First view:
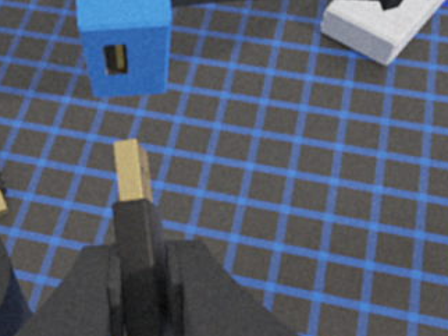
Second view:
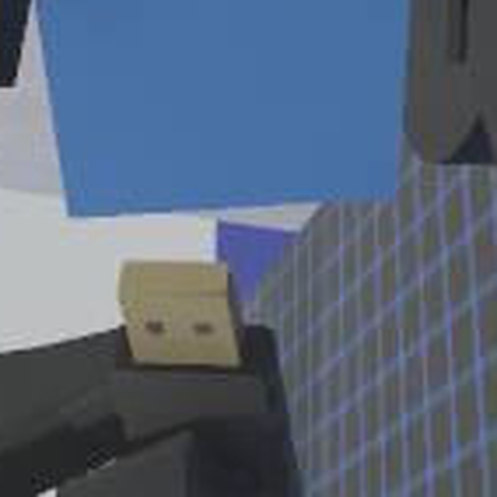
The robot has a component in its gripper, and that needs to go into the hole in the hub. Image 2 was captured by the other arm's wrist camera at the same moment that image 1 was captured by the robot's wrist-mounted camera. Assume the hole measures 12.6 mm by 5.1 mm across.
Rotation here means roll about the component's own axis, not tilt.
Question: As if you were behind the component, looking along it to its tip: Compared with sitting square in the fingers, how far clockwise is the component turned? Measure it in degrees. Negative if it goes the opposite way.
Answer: -10

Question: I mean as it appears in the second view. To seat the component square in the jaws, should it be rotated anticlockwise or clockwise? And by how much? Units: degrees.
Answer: Anticlockwise, 10 degrees
